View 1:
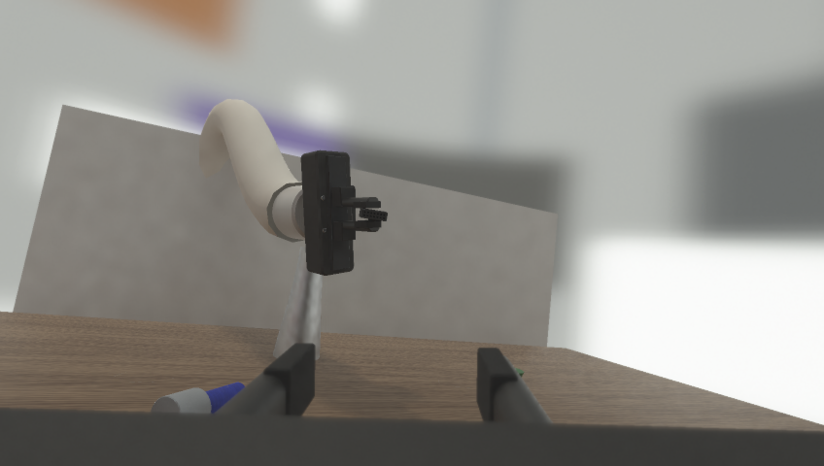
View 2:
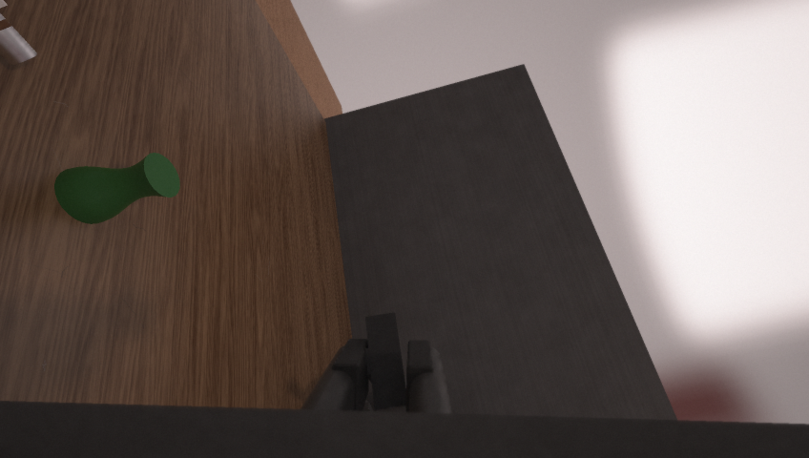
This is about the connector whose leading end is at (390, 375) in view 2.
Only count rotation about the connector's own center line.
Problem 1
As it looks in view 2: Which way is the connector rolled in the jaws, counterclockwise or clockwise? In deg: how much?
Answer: counterclockwise, 11°
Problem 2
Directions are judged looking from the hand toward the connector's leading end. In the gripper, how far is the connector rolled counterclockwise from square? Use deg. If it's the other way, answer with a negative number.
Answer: 11
